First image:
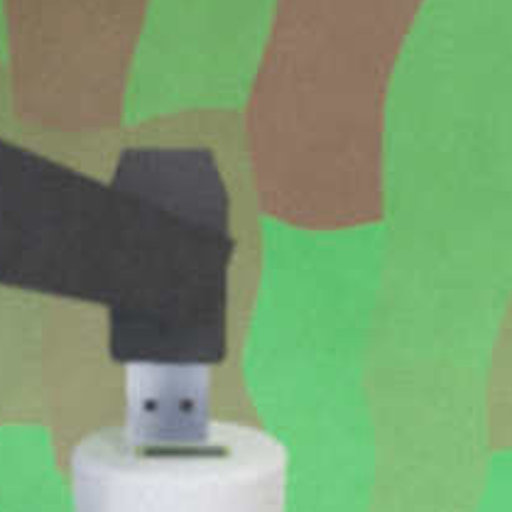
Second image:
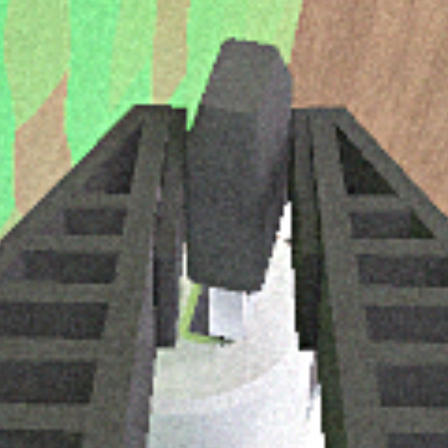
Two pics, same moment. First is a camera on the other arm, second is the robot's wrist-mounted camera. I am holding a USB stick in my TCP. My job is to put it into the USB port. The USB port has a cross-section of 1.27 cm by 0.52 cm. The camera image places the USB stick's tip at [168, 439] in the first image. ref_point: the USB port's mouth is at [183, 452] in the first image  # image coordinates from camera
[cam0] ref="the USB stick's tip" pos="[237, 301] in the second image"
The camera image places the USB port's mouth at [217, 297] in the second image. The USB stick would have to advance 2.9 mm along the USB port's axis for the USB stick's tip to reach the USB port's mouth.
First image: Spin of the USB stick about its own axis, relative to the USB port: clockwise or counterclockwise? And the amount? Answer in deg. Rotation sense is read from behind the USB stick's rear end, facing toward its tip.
1.1 deg clockwise
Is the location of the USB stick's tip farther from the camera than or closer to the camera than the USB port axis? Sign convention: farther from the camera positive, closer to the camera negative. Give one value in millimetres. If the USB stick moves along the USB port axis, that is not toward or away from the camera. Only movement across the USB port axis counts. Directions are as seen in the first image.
-3.1
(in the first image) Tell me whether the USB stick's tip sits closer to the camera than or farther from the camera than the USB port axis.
Closer
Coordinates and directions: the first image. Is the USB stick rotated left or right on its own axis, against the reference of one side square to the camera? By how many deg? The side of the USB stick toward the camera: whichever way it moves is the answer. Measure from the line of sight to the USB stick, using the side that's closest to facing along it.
1.9 deg left
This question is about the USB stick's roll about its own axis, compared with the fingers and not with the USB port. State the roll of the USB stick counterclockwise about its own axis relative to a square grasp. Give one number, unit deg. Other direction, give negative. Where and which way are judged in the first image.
-13.0
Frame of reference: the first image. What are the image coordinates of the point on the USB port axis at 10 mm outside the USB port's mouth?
[183, 388]
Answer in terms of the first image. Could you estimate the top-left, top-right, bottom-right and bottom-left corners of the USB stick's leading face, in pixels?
[130, 435], [208, 435], [208, 443], [128, 443]
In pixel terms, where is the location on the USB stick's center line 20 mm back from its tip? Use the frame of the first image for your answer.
[168, 301]
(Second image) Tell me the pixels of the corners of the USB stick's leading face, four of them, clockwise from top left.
[231, 262], [264, 269], [243, 342], [208, 335]
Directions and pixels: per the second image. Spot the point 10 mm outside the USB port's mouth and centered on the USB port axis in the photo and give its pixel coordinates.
[217, 248]
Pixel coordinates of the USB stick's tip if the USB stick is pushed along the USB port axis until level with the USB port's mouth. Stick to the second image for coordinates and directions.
[237, 315]
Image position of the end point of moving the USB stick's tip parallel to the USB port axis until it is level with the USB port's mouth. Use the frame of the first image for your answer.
[169, 457]
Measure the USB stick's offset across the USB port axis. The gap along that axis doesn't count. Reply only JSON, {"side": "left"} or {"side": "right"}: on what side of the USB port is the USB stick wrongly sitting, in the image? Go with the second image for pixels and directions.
{"side": "right"}
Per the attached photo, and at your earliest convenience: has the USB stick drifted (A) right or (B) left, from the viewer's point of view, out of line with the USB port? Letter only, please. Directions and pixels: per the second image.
A
